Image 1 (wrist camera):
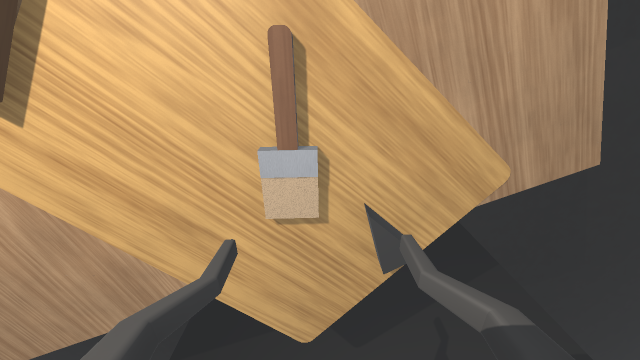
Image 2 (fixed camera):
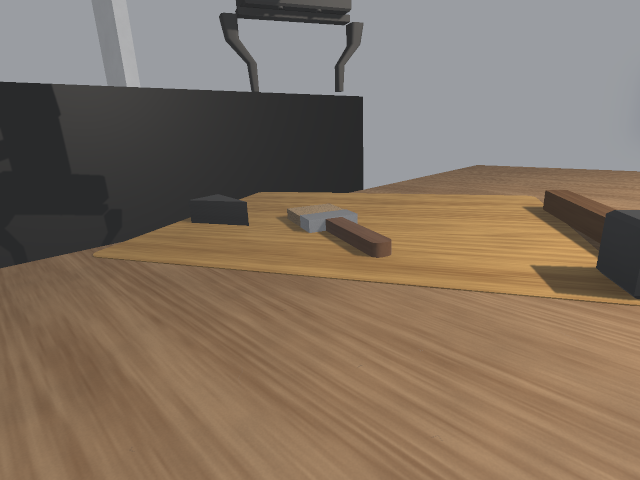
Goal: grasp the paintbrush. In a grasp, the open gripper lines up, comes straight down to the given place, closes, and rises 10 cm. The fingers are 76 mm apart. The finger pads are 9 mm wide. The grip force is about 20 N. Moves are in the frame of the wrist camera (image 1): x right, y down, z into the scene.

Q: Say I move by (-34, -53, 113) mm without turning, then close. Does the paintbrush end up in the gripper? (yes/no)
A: yes

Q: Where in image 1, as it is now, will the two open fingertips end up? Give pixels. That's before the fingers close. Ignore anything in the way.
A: (241, 156) and (323, 154)

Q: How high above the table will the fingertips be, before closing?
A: 6 mm

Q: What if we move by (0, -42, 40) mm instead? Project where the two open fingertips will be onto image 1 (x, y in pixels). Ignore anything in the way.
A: (258, 162) and (379, 159)

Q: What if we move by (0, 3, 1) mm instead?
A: (237, 252) and (399, 248)

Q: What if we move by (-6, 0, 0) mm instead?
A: (222, 247) and (386, 242)

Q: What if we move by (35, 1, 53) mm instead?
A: (314, 227) and (426, 224)

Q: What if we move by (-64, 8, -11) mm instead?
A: (73, 274) and (255, 269)

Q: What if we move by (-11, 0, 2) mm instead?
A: (216, 246) and (376, 241)

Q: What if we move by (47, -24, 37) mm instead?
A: (333, 191) and (456, 188)

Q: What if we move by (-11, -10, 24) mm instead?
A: (232, 217) and (367, 213)
